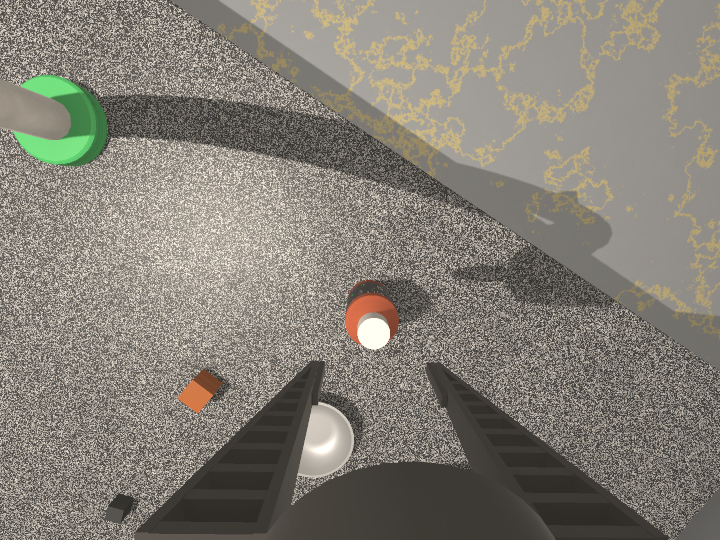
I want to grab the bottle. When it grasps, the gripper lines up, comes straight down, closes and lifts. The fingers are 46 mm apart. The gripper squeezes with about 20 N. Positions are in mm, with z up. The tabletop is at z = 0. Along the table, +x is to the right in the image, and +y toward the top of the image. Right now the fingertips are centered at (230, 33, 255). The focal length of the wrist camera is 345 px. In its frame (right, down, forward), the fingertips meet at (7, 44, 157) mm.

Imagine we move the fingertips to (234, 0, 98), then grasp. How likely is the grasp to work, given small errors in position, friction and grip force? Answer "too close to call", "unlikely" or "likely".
likely

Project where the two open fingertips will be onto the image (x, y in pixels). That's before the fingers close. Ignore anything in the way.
(345, 328) and (395, 329)

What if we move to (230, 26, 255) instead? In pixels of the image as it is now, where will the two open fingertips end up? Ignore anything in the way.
(325, 382) and (425, 384)

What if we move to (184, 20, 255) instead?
(224, 393) and (325, 394)

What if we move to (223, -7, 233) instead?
(317, 420) and (403, 421)

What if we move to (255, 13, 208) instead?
(374, 366) and (451, 367)

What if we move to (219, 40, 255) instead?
(301, 353) and (402, 354)

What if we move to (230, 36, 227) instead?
(329, 339) and (415, 340)

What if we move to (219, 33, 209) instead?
(314, 333) and (392, 335)

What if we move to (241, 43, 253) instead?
(350, 344) and (451, 346)
